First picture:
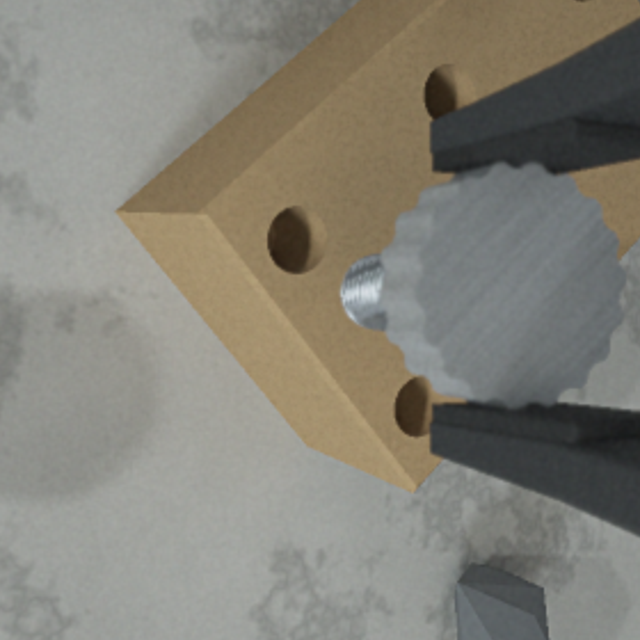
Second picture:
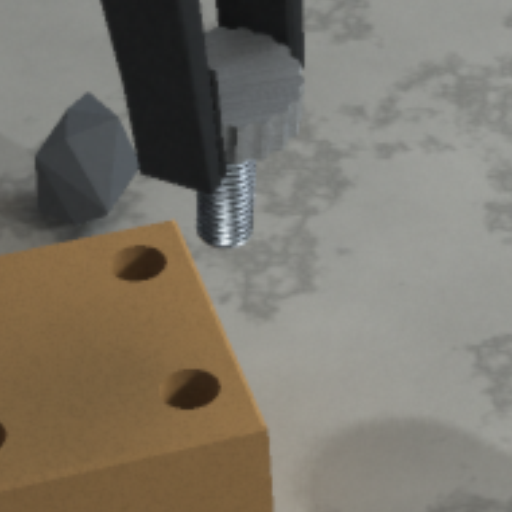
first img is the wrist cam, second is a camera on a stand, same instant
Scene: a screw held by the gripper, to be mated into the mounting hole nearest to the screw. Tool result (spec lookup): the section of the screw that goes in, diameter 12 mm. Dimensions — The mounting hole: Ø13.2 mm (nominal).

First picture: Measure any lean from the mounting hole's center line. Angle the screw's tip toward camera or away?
toward
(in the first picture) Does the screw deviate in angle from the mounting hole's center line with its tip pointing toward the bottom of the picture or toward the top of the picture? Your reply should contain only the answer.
Down
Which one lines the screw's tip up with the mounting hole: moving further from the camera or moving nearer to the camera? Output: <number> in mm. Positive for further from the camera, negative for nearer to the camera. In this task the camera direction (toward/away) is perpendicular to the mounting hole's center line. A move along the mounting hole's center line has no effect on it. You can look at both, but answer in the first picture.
7.1
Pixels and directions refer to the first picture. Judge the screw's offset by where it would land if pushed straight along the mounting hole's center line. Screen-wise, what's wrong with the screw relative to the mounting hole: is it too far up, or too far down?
It's too far down on the screen.
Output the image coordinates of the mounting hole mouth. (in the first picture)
(297, 240)
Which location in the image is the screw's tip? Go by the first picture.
(374, 292)
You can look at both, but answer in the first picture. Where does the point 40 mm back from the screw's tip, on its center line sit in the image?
(514, 286)
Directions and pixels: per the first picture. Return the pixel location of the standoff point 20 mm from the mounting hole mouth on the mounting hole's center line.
(351, 244)
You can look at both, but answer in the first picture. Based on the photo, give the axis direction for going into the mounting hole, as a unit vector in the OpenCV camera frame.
[-0.51, -0.10, 0.85]
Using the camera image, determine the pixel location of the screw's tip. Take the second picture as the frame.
(224, 229)
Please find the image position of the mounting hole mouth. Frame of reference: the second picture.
(189, 389)
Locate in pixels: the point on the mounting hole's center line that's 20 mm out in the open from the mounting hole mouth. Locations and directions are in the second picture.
(182, 317)
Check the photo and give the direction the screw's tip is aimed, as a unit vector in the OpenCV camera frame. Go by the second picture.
[-0.11, 0.65, 0.76]
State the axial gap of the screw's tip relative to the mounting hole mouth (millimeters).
40.3 mm
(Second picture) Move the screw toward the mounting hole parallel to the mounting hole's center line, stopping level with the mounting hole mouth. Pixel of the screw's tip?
(236, 378)
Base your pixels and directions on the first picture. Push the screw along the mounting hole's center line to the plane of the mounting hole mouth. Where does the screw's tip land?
(260, 275)
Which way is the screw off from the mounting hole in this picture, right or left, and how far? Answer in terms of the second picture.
Right, 10.1 mm
